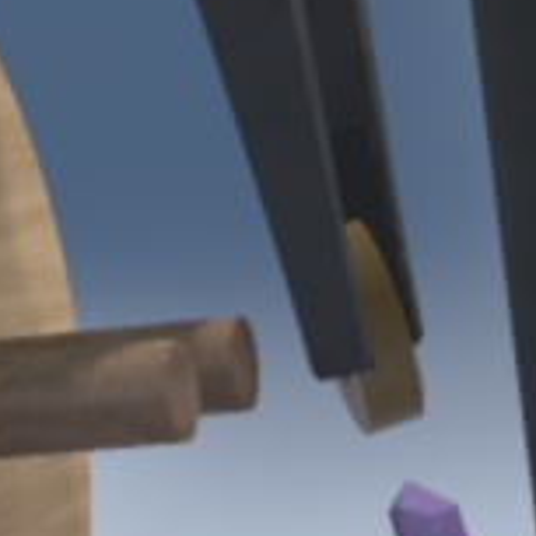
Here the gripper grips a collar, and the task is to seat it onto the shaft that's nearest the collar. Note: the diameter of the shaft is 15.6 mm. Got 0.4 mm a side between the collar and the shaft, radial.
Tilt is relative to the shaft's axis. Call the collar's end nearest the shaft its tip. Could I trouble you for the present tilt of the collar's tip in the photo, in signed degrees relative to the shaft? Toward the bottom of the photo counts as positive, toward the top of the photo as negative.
+13°

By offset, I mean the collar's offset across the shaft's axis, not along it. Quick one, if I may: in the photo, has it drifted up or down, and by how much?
Up, 2.7 mm

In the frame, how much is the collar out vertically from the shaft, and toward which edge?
2.7 mm, toward the top edge

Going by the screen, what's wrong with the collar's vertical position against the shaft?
It's high

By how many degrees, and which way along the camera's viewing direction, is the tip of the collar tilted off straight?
22° toward the camera

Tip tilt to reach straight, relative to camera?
22° away from the camera.
